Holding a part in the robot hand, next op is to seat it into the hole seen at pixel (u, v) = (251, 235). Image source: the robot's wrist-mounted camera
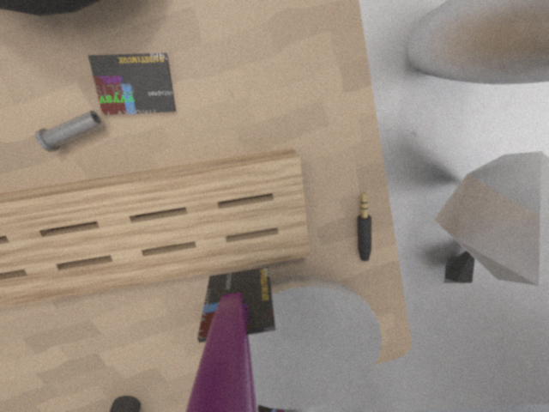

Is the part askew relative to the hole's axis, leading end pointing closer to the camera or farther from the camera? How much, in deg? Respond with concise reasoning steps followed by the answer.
Leading end at (239, 273)
10 mm back along its center line: (238, 288)
If it were straight, that would be at (239, 288)
The difference has a component of 0.0 px closer to the camera
At about 2.19 px/mm, that's 0.0 / 2.19 = 0.0 mm
Its back end leans asin(0.0 / 10) = 0° that way
Answer: 0°
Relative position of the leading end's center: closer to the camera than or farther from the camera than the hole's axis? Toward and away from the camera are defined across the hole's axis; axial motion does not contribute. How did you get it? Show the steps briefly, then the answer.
Leading end at (239, 273), hole at (251, 235)
Gap along the axis ≈ 25.4 mm
Pushed straight in, it lands at (240, 241)
Its miss has a component of 6.4 px farther from the camera
Scale that way ≈ 1.84 px/mm
Offset = 6.4 / 1.84 = 3.5 mm
Answer: farther
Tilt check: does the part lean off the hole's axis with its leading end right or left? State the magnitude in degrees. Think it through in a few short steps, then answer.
Leading end at (239, 273)
10 mm back along its center line: (238, 288)
If it were straight, that would be at (239, 288)
The difference has a component of 0.5 px left
At about 2.69 px/mm, that's 0.5 / 2.69 = 0.2 mm
Its back end leans asin(0.2 / 10) = 1° that way, so its leading end points right
Answer: right, 1°
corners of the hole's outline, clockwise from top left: (224, 236), (277, 227), (278, 234), (226, 242)
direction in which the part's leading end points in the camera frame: [-0.08, -0.38, 0.92]
